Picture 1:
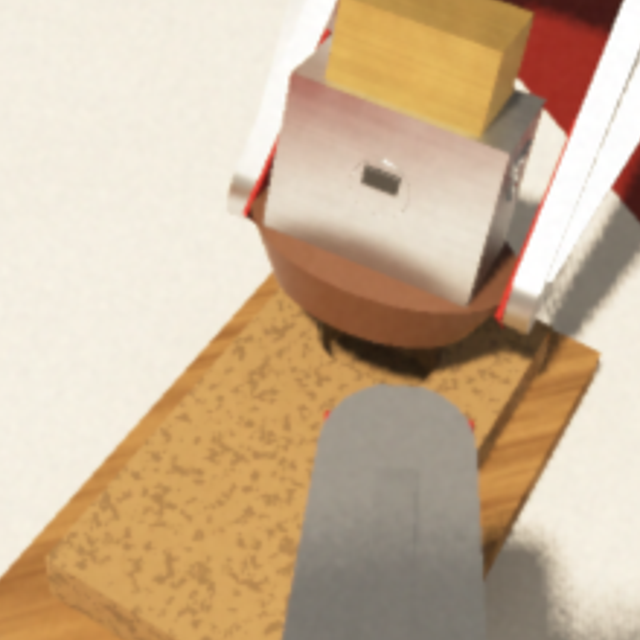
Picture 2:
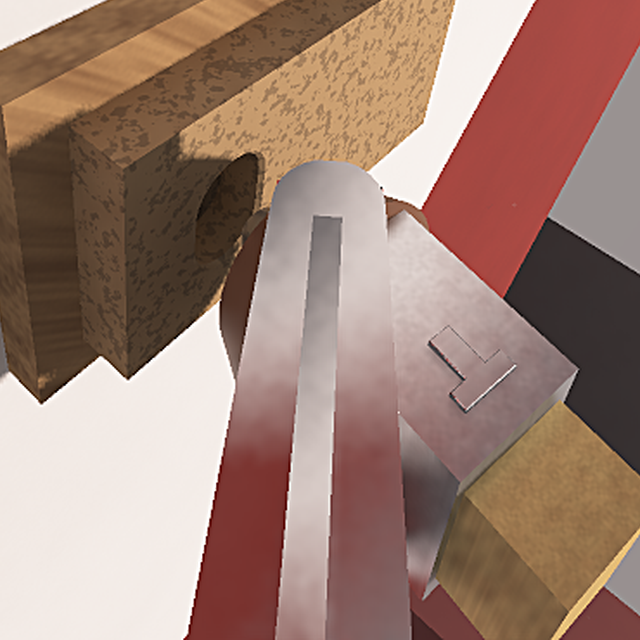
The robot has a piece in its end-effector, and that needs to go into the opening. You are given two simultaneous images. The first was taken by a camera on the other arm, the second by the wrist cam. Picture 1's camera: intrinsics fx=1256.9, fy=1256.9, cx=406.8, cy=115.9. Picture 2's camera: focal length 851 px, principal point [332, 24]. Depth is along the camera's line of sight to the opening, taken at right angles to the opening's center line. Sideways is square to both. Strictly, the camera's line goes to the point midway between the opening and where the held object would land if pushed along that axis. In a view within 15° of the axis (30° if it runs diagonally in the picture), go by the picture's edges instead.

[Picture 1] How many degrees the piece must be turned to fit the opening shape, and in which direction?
6° clockwise
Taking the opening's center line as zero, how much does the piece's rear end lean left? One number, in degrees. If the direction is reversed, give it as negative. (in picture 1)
-5
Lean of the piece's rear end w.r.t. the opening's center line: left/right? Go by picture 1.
Right
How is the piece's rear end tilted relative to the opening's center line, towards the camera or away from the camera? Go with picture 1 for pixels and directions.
Away
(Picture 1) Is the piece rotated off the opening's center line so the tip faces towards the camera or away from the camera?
Towards
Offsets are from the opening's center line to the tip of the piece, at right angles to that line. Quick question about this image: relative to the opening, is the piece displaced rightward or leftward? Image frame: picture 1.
It's displaced leftward.
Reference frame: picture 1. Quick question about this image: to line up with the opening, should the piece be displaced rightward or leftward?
It should be displaced rightward.
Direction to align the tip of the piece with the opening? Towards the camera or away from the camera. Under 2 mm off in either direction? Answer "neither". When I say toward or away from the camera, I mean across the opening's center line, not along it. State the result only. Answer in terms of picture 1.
neither
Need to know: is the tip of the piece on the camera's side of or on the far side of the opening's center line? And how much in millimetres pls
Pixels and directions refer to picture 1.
0 mm
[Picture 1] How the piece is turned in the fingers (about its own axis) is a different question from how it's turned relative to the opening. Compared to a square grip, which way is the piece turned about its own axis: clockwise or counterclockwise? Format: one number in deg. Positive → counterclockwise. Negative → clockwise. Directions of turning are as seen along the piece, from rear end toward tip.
0
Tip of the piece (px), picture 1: [364, 325]
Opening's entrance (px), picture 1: [379, 343]
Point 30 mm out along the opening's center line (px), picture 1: [396, 203]
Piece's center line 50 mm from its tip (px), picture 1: [432, 36]
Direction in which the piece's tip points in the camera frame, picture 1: [-0.20, 0.84, 0.50]
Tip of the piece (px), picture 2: [259, 233]
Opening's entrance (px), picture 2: [230, 212]
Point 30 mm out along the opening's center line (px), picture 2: [412, 350]
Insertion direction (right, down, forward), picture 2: [-0.77, -0.45, 0.44]
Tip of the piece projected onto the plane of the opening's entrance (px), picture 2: [236, 216]
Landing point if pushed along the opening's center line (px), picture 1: [362, 343]
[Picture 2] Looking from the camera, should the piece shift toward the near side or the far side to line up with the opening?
Near side
